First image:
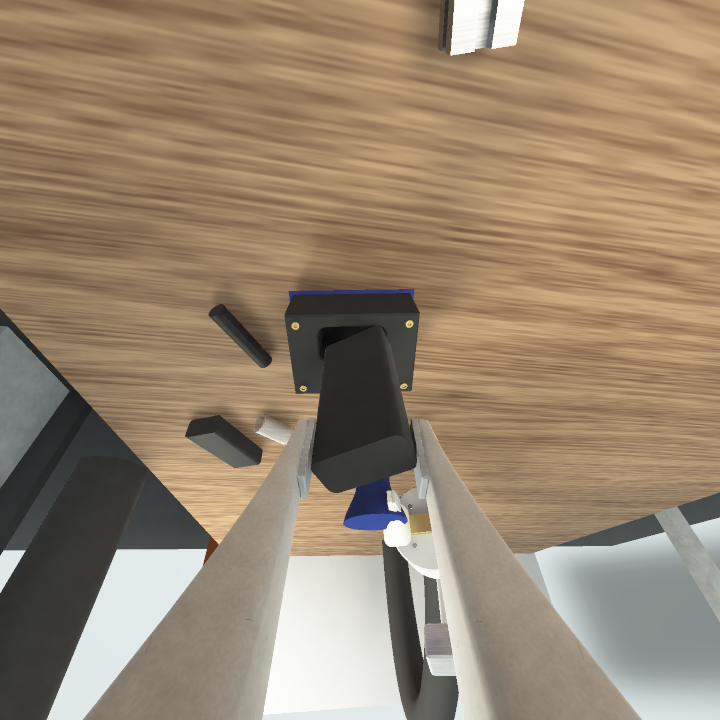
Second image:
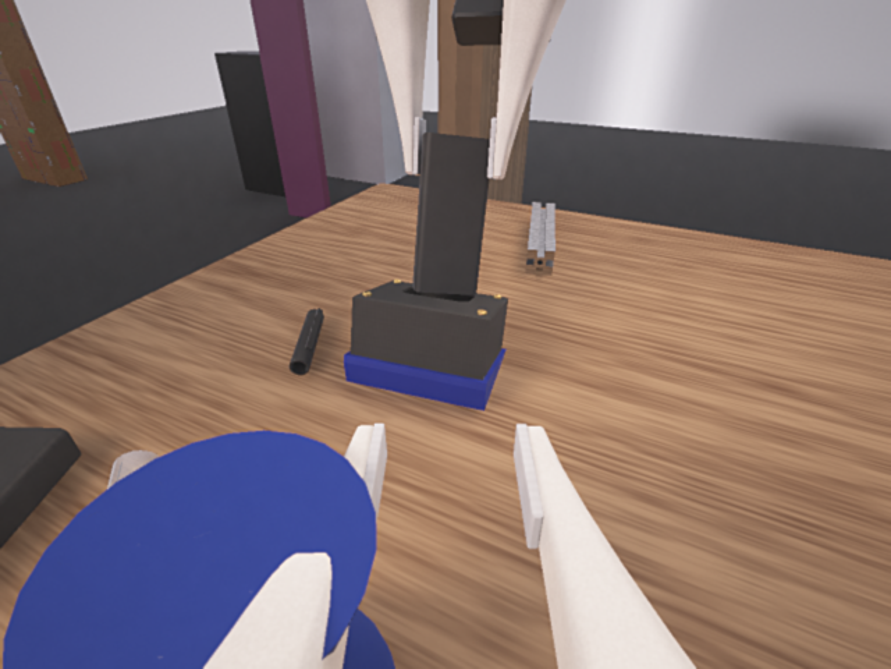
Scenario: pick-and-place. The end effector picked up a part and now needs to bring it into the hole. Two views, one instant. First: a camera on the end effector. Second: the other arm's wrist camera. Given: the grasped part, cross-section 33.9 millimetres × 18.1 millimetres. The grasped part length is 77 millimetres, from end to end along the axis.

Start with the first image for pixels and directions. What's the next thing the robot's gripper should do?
Roll the part 25.1° clockwise, as seen from its tail end. Shift the part 3.2 mm left and 1.6 mm towards the camera. Then guide it straight in.
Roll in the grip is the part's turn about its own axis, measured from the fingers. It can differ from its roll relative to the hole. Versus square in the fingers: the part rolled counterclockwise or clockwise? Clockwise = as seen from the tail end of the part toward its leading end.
counterclockwise
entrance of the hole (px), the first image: (352, 344)
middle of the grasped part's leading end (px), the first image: (358, 349)
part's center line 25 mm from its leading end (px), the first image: (359, 375)
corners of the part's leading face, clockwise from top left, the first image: (322, 348), (379, 323), (392, 350), (338, 372)
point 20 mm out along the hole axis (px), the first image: (352, 363)
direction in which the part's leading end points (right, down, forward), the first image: [-0.03, -0.54, 0.84]
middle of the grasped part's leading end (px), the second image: (444, 289)
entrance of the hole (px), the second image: (439, 293)
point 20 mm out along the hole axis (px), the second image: (442, 257)
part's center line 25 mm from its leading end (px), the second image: (448, 243)
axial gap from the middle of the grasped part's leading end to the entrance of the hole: 2.9 mm
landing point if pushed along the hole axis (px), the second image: (443, 294)
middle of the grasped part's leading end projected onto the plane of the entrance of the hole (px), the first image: (357, 346)
